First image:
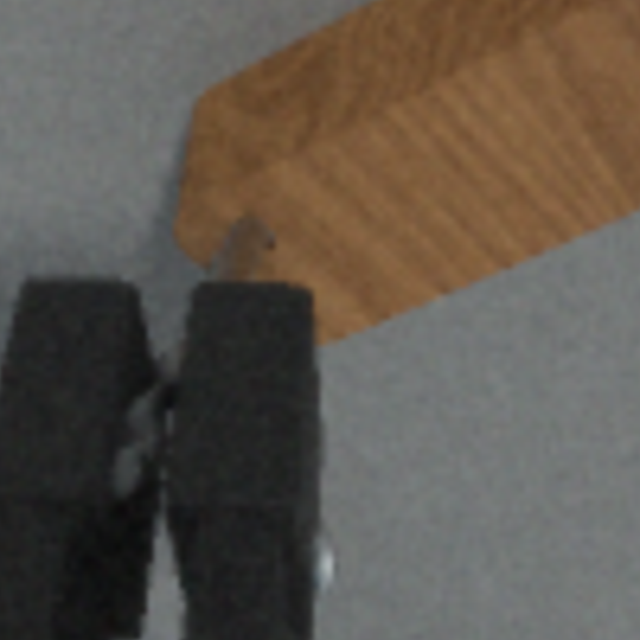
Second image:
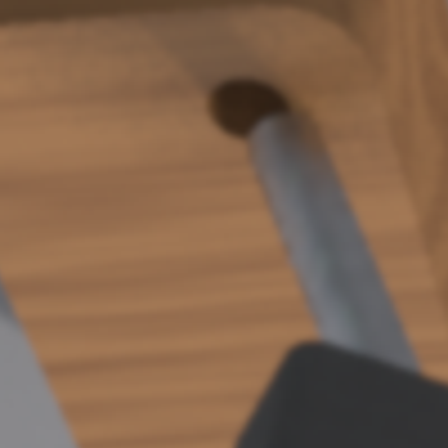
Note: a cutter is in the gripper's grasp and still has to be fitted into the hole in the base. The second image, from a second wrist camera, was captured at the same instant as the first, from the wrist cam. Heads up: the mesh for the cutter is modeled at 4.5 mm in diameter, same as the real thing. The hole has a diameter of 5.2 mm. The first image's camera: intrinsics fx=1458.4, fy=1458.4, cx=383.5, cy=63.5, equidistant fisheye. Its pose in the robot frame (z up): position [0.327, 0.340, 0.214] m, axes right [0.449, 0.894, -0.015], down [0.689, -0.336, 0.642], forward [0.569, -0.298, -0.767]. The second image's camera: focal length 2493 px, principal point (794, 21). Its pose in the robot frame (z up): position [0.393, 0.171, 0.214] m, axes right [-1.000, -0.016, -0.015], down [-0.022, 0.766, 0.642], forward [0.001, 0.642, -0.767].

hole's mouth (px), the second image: (249, 110)
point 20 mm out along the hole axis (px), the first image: (238, 380)
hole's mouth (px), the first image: (253, 239)
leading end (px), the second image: (280, 134)
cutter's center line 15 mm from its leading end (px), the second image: (356, 320)
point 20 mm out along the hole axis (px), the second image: (182, 356)
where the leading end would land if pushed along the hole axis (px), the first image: (252, 226)
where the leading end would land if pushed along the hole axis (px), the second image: (282, 123)
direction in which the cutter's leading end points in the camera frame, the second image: [-0.42, -0.68, 0.61]
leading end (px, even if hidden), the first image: (251, 232)

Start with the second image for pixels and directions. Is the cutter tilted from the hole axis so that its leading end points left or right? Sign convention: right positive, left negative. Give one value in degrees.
-27

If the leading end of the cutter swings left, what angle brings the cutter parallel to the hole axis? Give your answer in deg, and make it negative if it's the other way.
-27
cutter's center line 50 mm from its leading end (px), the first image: (137, 448)
